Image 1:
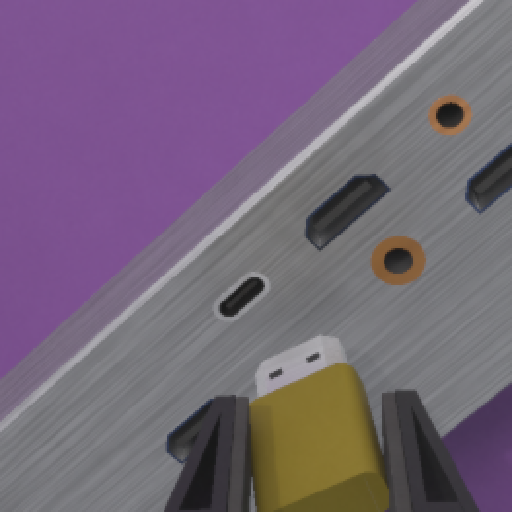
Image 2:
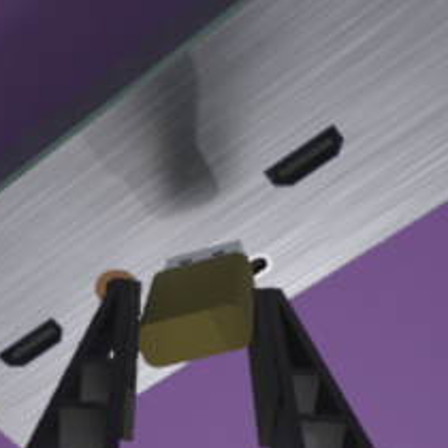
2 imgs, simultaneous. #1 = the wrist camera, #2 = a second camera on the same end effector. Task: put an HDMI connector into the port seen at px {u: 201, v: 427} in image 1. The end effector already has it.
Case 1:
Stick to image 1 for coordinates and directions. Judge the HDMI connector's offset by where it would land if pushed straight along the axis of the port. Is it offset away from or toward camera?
Toward
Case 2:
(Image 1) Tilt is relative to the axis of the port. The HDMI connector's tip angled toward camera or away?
toward
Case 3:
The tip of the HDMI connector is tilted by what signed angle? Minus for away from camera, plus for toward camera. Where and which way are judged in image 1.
+6°
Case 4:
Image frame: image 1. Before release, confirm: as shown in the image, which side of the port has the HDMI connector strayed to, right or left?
Right
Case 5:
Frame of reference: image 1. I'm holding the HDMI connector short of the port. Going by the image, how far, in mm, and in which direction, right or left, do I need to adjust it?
14.6 mm, left
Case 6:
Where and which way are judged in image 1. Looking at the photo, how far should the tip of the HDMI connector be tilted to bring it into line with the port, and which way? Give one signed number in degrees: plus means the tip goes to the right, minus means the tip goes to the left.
7°
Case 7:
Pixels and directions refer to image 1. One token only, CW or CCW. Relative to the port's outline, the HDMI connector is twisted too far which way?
CW
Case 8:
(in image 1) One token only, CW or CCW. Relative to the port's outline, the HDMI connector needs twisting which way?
CCW
